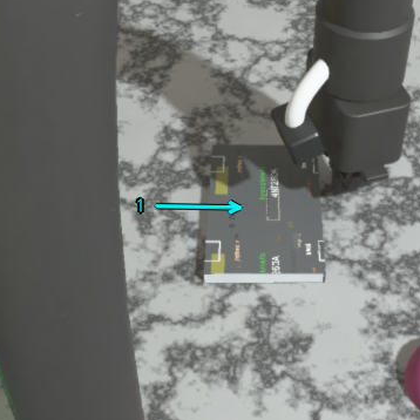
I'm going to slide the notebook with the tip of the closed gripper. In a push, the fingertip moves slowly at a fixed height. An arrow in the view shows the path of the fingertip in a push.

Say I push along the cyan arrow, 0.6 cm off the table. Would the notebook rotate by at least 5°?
No.
